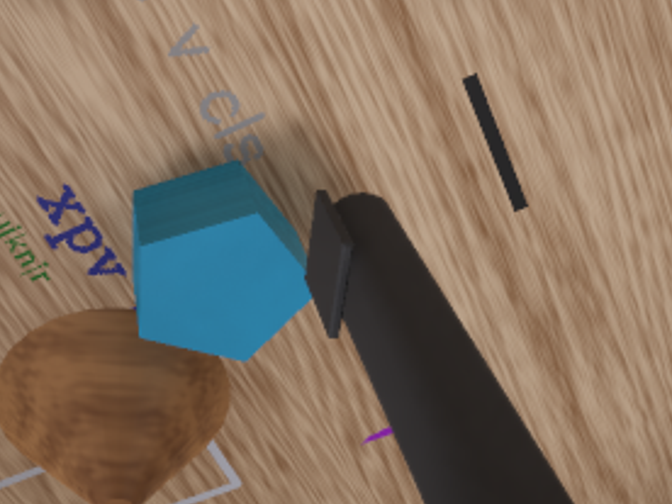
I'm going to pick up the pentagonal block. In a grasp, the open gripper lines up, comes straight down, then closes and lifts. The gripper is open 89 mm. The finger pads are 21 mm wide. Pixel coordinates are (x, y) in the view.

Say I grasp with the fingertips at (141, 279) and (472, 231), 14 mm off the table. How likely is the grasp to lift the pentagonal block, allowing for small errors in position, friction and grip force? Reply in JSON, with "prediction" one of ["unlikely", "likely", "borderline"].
{"prediction": "unlikely"}
